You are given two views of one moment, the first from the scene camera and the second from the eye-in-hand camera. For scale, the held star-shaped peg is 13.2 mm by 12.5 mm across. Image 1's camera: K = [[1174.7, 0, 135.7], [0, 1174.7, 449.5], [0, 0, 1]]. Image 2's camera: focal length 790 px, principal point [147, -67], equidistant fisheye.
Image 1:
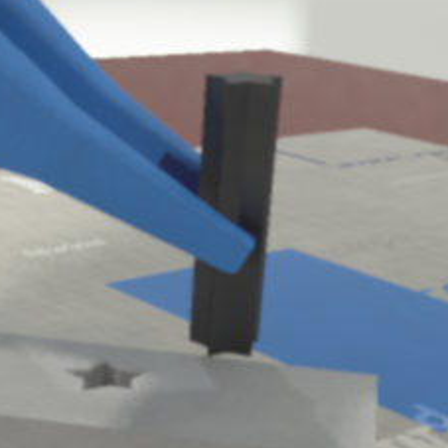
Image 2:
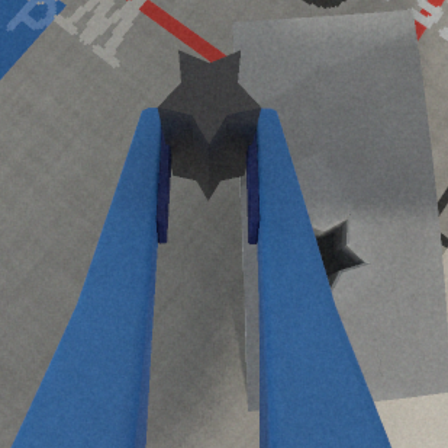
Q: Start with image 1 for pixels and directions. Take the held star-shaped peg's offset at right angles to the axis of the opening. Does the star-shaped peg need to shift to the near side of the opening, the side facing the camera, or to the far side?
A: near
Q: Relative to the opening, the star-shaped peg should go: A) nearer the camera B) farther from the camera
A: A
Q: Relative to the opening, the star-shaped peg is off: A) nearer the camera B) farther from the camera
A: B
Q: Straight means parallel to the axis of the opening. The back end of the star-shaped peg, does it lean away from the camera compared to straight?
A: No
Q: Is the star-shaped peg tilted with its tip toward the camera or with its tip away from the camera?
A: It's tilted 2° with its tip away from the camera.
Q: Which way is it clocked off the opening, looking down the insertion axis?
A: Clockwise
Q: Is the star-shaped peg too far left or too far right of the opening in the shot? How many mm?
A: Right, 20.7 mm
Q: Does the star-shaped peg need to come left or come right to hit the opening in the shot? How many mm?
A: Left, 20.7 mm
